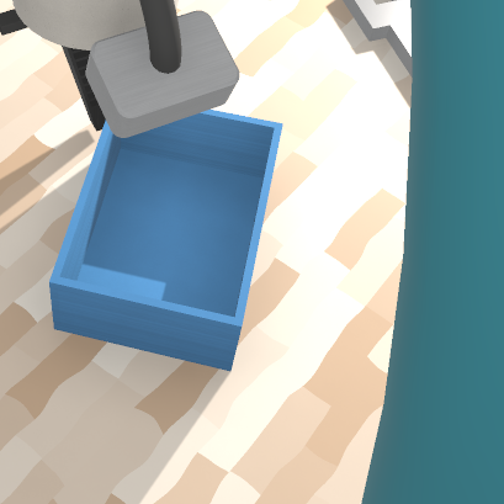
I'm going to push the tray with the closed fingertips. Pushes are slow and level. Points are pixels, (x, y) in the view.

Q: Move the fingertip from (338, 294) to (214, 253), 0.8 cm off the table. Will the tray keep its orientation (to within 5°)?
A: Yes
